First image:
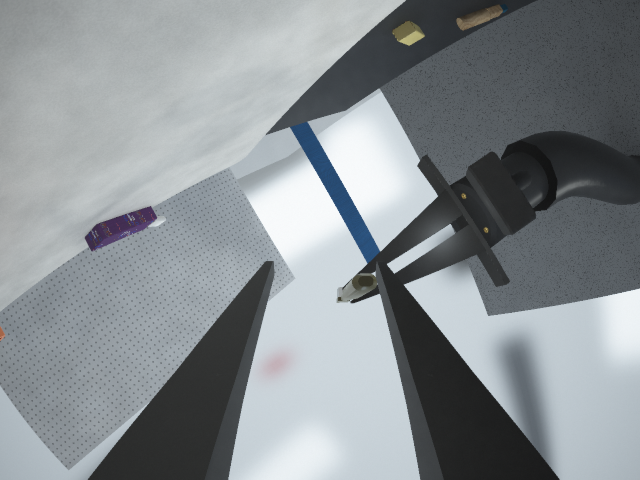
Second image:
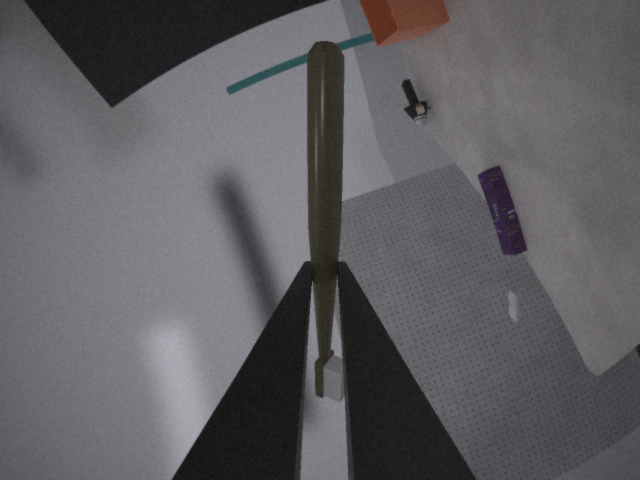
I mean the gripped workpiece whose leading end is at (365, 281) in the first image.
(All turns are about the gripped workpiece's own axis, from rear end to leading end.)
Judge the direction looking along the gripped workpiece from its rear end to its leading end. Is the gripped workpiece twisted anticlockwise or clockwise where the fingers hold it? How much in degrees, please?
Anticlockwise, 29.1°
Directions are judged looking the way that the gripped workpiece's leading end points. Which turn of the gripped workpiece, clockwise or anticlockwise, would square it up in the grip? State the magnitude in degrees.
Clockwise, 29.1°
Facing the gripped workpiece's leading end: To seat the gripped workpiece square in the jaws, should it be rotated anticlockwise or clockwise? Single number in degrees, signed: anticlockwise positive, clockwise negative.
29.1
